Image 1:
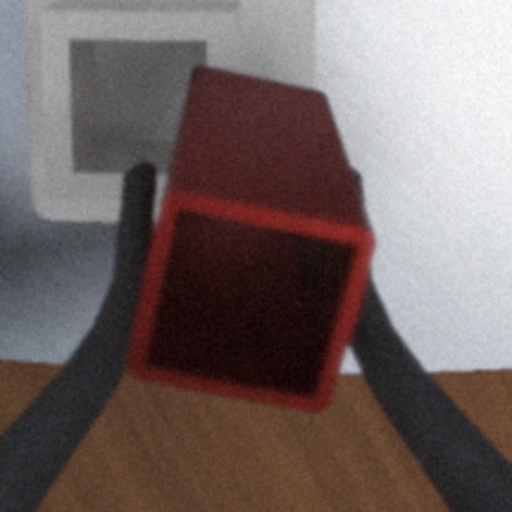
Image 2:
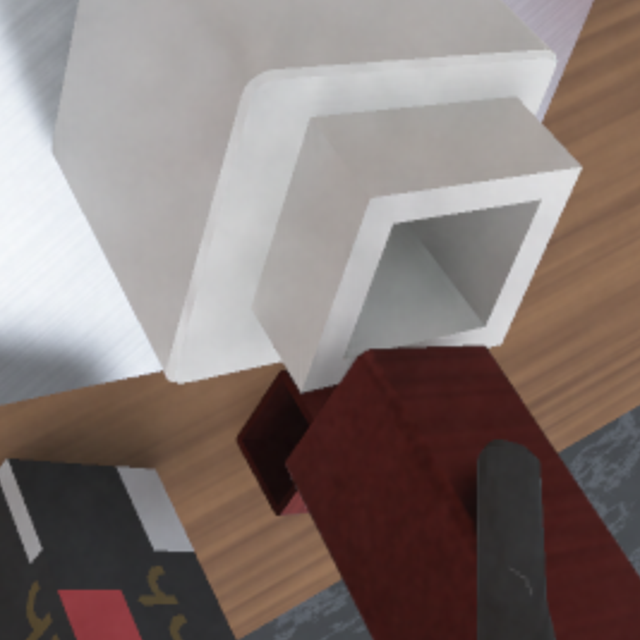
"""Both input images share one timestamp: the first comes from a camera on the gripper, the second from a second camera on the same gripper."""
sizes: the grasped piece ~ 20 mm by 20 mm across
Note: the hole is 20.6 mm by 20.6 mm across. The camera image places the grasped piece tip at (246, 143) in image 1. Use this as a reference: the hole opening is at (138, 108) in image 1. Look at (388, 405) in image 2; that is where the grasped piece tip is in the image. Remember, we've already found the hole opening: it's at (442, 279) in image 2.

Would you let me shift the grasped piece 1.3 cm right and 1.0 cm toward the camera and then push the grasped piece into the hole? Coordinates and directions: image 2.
Not yet. Swing the grasped piece's tail end 2.6° right, pivoting on its tip. Twist it 12.5° counterclockwise, as seen from its tail end. Then make that move, and slide it straight in.
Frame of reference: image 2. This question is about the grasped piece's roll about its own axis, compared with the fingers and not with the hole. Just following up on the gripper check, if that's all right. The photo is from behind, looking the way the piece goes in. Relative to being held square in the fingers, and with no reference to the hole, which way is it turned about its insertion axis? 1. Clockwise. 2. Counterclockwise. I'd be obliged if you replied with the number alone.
1
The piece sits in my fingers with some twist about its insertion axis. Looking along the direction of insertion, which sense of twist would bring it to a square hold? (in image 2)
Counterclockwise
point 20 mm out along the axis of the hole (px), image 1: (115, 143)
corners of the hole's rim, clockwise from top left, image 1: (68, 38), (207, 40), (208, 176), (72, 172)
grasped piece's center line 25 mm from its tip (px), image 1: (247, 200)
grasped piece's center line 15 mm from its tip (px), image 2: (449, 512)
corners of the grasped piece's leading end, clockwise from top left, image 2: (362, 349), (491, 344), (410, 454), (281, 469)
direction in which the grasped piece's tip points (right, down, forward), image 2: [-0.47, -0.62, 0.63]
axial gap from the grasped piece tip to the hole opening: 0.3 cm
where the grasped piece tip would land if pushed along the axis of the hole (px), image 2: (374, 384)
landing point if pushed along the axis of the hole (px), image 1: (247, 137)
